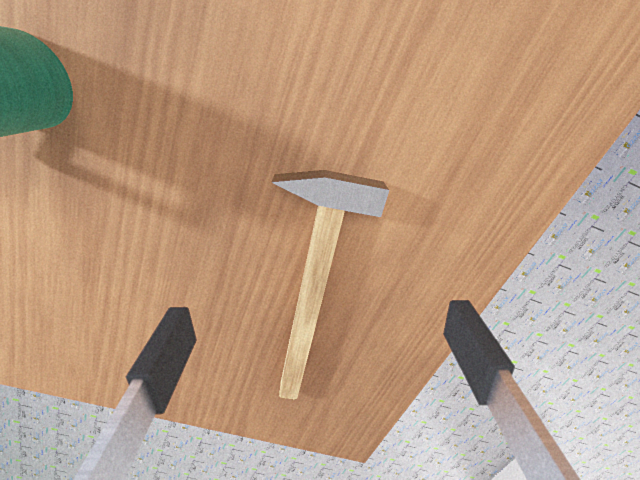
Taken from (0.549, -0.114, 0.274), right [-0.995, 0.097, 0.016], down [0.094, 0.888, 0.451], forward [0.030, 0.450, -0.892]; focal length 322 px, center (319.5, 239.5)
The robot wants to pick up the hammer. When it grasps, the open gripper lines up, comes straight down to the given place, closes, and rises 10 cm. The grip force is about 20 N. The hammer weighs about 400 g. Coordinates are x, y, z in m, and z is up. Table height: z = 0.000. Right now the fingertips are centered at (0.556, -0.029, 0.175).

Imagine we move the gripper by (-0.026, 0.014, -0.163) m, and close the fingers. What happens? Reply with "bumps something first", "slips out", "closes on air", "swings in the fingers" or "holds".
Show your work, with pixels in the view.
Open fingertips: (291, 204) and (406, 201)
Their height above the table: 0.013 m
Way in: clear.
The fingers overlap it by 0.011 m from their tips.
Width at the pads: 0.062 m
Once gripped, the pads press on it about 15° from head-on.
Weight: about 400 g
Center of mass: (333, 212), 0.014 m horizontally from the middle of where it's gripped
The pads can hold that.
Answer: holds

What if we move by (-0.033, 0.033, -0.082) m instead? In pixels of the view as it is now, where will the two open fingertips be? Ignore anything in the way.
(298, 272) and (447, 269)

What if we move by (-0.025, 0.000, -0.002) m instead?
(257, 315) and (507, 309)

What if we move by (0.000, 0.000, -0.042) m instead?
(221, 267) and (415, 262)

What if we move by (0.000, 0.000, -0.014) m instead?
(204, 301) and (433, 295)

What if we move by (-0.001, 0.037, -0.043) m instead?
(238, 322) and (414, 317)

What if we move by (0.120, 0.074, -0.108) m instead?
(117, 315) and (240, 312)

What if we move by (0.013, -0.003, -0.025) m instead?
(182, 285) and (398, 279)

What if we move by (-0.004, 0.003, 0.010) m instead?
(197, 347) and (465, 340)
